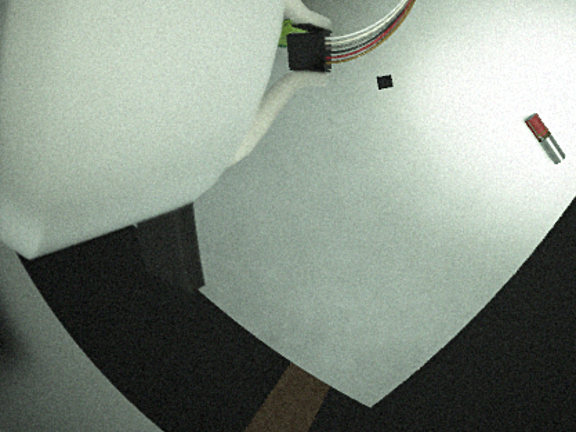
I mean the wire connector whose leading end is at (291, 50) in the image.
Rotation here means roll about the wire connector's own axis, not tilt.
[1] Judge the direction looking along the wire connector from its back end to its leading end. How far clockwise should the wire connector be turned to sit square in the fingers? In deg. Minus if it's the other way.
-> 14.5
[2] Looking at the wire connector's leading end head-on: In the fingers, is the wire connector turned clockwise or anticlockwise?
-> Clockwise
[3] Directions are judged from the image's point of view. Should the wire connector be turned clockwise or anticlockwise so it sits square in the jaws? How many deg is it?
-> 14.5° clockwise
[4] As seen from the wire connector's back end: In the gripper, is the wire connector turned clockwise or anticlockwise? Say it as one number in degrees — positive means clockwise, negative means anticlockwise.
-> -14.5
